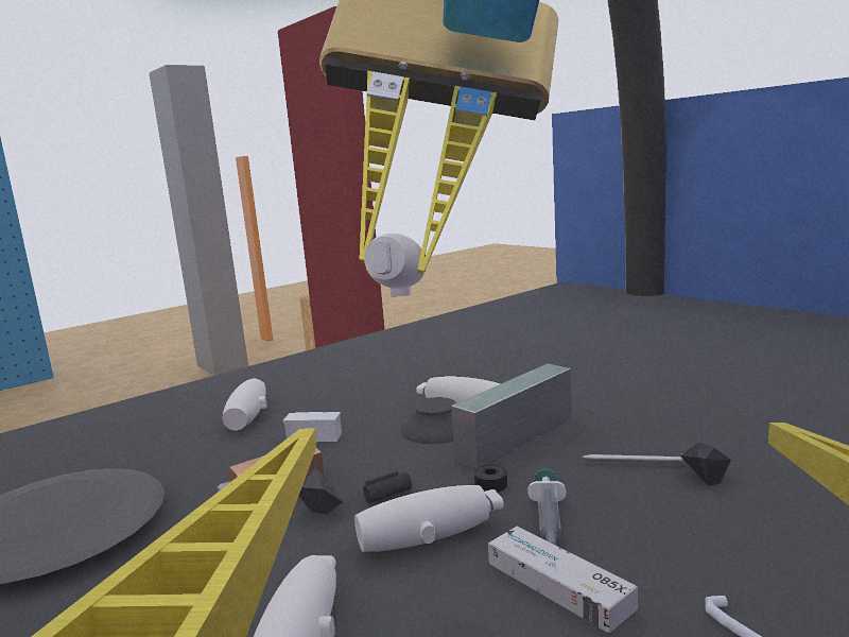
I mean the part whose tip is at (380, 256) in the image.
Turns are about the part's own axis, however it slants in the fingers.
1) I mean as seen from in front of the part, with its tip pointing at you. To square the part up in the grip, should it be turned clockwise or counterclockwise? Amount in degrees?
13.1 degrees clockwise
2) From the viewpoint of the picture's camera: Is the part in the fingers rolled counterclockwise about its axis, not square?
yes
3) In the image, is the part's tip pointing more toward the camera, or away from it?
toward
